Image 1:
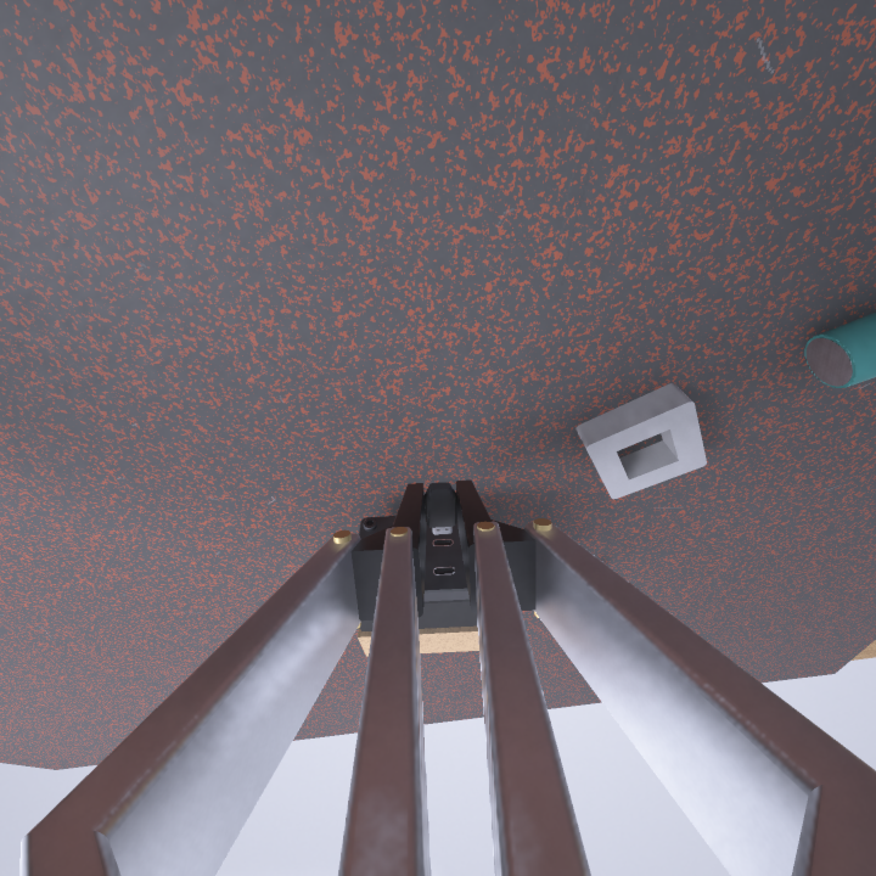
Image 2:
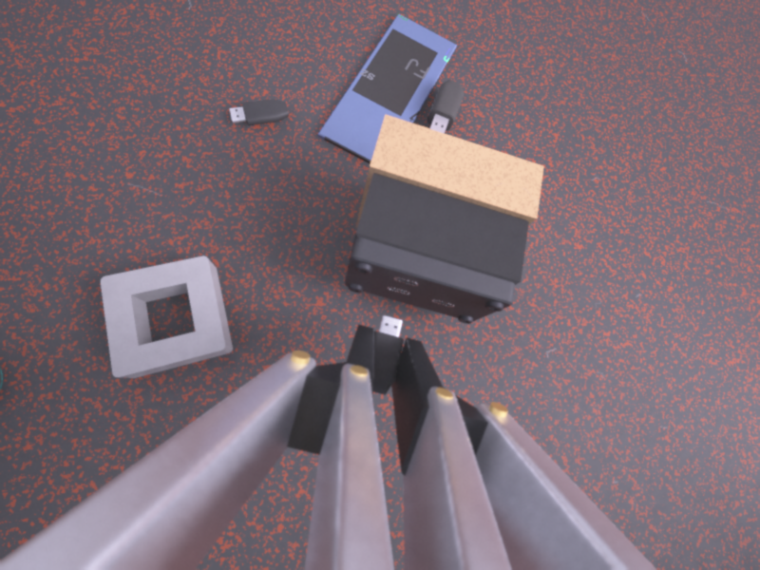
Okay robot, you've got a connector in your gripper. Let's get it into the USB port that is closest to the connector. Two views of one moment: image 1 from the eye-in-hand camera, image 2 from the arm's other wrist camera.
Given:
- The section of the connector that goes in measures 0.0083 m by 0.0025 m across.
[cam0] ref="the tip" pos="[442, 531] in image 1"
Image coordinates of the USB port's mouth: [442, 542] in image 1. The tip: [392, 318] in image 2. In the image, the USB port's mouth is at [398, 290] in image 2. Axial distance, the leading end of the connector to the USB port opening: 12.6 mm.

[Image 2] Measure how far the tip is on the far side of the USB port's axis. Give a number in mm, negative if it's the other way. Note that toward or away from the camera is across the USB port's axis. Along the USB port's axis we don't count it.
-2.9
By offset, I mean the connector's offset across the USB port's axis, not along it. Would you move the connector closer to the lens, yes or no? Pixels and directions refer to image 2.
No
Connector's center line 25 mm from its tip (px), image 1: [440, 493]
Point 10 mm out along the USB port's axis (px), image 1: [442, 529]
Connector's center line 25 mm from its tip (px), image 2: [377, 381]
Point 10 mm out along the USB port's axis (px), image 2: [393, 313]
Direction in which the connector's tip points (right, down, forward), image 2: [0.24, -0.93, 0.29]
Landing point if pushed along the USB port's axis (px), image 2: [399, 288]
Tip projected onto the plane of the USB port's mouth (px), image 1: [443, 548]
